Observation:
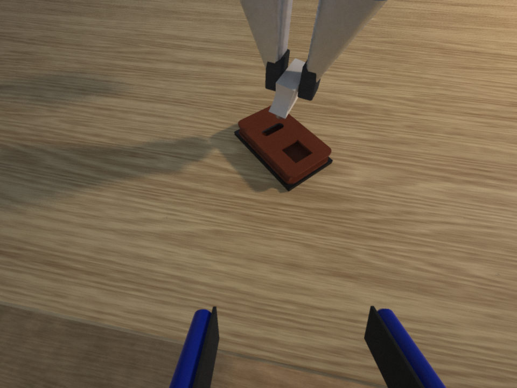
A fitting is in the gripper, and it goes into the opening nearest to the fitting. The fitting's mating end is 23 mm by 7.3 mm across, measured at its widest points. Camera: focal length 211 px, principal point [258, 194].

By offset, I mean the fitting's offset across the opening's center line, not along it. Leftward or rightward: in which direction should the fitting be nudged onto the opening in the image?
Leftward

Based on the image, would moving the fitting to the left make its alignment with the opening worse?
No

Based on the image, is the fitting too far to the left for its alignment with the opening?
No

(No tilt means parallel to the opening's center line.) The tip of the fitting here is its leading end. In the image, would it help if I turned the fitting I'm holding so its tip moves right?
Yes

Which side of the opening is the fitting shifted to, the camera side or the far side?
The camera side, 2.7 mm.

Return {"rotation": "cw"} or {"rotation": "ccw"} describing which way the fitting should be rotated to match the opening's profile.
{"rotation": "cw"}
